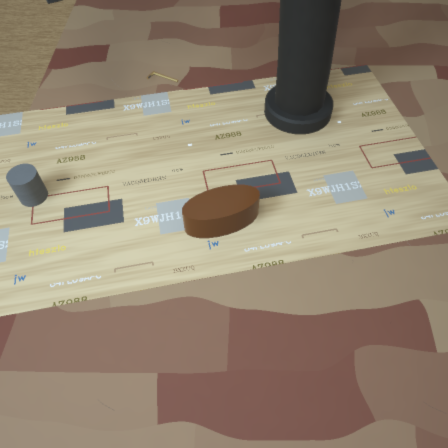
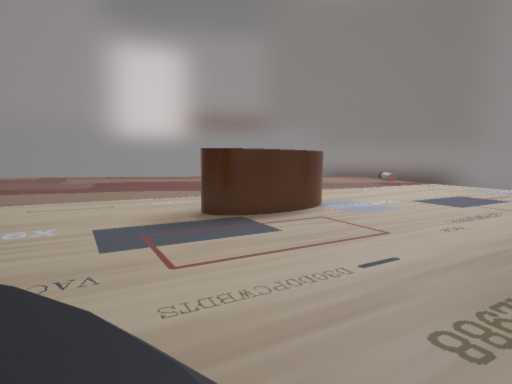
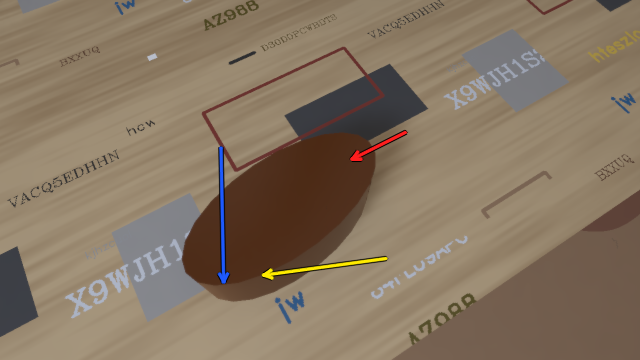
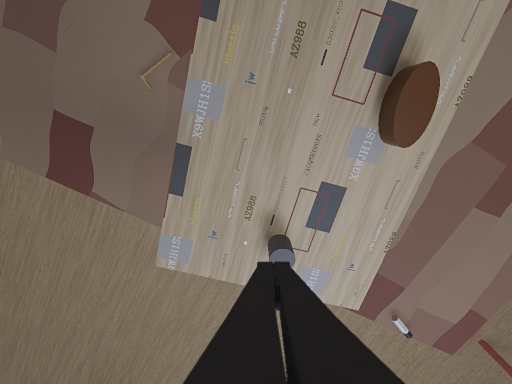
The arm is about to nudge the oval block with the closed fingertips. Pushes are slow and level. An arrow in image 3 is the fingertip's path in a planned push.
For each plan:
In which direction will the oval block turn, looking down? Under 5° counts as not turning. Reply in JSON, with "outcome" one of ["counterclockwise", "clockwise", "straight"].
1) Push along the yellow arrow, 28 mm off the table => {"outcome": "clockwise"}
